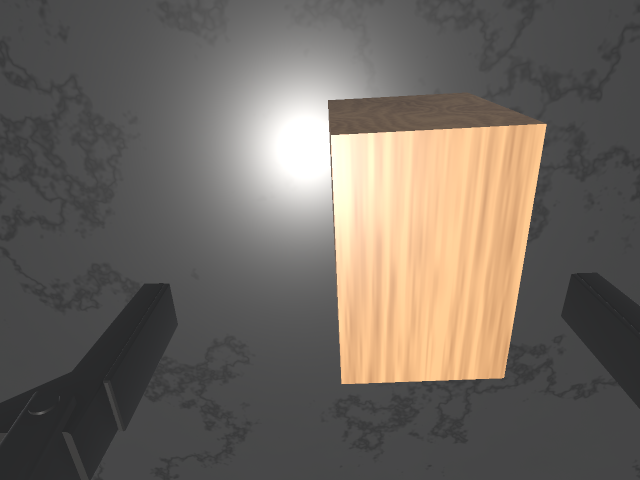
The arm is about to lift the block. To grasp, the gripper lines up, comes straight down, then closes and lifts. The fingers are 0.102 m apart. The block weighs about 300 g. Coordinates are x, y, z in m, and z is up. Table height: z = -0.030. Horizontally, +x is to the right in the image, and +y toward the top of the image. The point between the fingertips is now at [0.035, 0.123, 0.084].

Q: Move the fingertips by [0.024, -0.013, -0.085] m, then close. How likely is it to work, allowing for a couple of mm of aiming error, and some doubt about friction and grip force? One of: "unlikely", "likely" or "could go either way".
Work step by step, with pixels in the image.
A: Open fingertips: [288, 222] and [515, 216]
Their height above the table: 0.029 m
Way in: clear.
The fingers overlap it by 0.049 m from their tips.
Width at the pads: 0.064 m
Once gripped, the pads press on it head-on.
Weight: about 300 g
Center of mass: [408, 228], 0.002 m horizontally from the middle of where it's gripped
The pads can hold that.
Answer: likely
